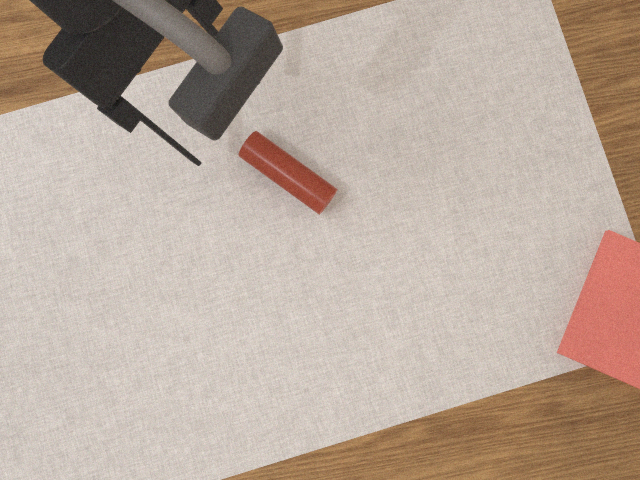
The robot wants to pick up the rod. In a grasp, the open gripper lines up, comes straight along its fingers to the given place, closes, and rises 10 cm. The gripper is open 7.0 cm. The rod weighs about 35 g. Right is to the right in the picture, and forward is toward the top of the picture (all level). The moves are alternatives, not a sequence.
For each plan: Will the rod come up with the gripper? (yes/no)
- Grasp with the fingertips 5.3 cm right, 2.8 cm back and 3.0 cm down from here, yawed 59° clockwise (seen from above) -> no
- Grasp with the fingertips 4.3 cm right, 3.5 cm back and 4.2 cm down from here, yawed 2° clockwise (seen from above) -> yes
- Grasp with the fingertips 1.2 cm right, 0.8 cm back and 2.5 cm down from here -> no
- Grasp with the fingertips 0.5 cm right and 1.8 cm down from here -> no
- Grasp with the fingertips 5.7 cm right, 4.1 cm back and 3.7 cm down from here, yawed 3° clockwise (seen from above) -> yes
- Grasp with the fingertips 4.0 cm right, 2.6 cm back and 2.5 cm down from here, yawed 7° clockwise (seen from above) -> no
